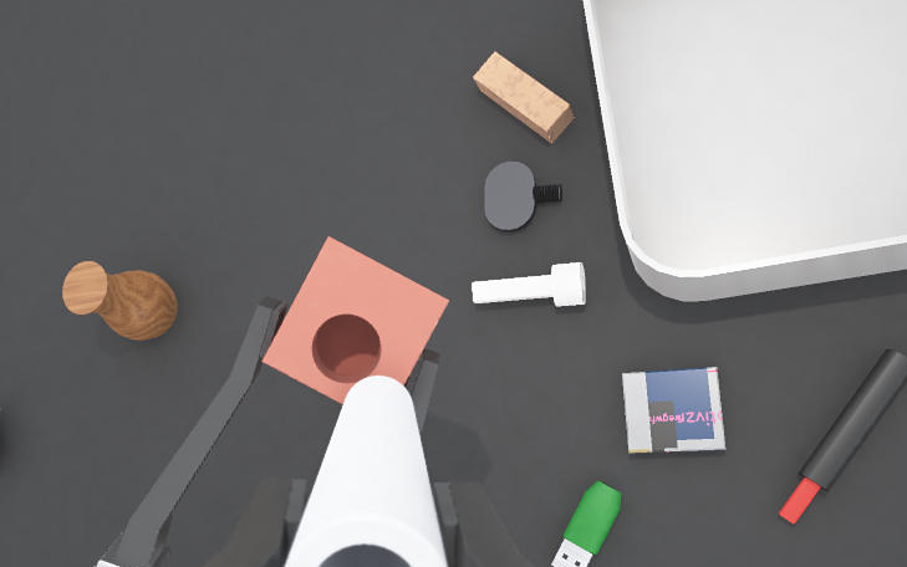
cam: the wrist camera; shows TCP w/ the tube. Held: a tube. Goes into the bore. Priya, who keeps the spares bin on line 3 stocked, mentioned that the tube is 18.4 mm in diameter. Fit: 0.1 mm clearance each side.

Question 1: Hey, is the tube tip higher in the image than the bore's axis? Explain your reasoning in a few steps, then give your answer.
Leading end at (378, 410), bore at (346, 348)
Gap along the axis ≈ 5.3 mm
Pushed straight in, it lands at (378, 407)
Its miss has a component of 59.0 px down in the image
Scale that way ≈ 3.71 px/mm
Offset = 59.0 / 3.71 = 15.9 mm
Answer: No
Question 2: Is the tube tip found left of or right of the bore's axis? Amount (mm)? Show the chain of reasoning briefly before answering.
Leading end at (378, 410), bore at (346, 348)
Gap along the axis ≈ 5.3 mm
Pushed straight in, it lands at (378, 407)
Its miss has a component of 31.6 px right
Scale that way ≈ 3.73 px/mm
Offset = 31.6 / 3.73 = 8.5 mm
Answer: 8.5 mm right
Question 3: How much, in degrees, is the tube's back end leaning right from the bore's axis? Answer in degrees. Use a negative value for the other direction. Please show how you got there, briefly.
Leading end at (378, 410)
50 mm back along its center line: (376, 446)
If it were straight, that would be at (383, 445)
The difference has a component of 7.4 px left
At about 4.88 px/mm, that's 7.4 / 4.88 = 1.5 mm
Its back end leans asin(1.5 / 50) = 2° that way, so its leading end points right
Answer: -2
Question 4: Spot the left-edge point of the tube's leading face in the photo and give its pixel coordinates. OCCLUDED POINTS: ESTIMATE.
(343, 410)
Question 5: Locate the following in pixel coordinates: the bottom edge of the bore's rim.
(346, 383)
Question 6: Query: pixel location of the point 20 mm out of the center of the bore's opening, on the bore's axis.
(345, 354)
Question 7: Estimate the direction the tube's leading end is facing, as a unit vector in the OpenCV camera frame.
[0.04, -0.04, 1.00]
